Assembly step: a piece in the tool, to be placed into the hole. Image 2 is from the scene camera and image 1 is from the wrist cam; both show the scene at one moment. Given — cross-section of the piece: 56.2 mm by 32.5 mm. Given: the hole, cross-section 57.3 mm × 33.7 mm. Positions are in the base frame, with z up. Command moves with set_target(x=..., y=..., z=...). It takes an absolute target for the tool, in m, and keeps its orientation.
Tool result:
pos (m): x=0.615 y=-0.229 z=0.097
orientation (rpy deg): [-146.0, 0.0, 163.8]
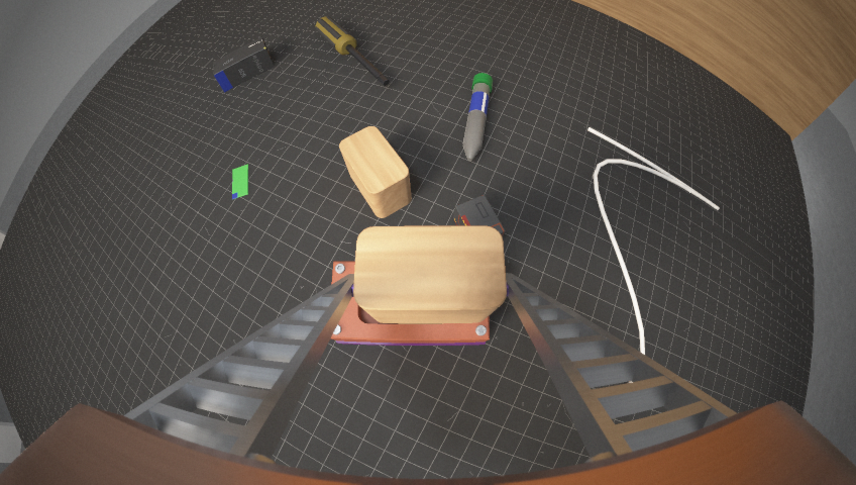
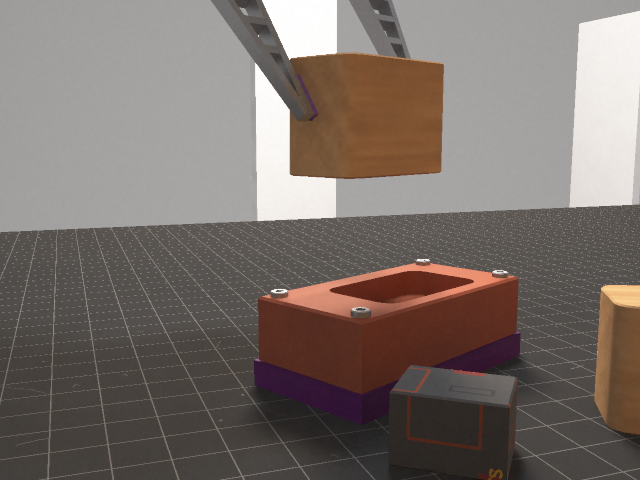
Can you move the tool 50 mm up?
set_target(x=0.615, y=-0.229, z=0.147)

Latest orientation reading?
[-146.0, 0.0, 163.8]
